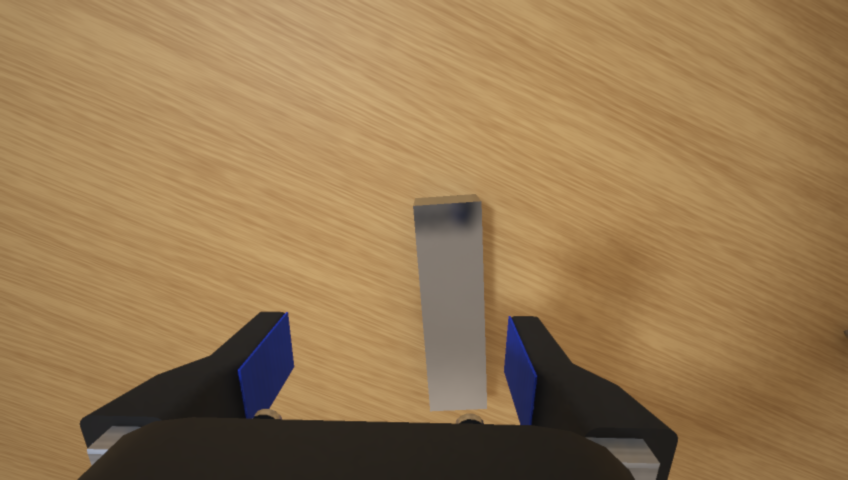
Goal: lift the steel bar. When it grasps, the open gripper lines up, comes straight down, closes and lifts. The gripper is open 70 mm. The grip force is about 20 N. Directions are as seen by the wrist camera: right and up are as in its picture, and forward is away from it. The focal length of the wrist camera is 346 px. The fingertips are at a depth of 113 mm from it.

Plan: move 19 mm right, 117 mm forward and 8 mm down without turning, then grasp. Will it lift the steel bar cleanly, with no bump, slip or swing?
Yes

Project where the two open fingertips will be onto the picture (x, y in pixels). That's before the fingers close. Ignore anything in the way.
(387, 301) and (492, 303)

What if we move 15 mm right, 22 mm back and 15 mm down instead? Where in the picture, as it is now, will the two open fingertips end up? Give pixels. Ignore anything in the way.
(317, 421) and (583, 427)

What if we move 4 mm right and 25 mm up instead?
(304, 263) and (518, 267)

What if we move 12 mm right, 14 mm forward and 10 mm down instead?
(338, 354) and (529, 358)

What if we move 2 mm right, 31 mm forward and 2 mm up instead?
(325, 314) and (494, 317)

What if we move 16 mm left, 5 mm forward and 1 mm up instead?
(249, 331) and (453, 335)

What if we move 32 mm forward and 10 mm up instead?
(320, 292) and (487, 295)

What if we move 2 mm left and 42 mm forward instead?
(323, 312) and (479, 315)
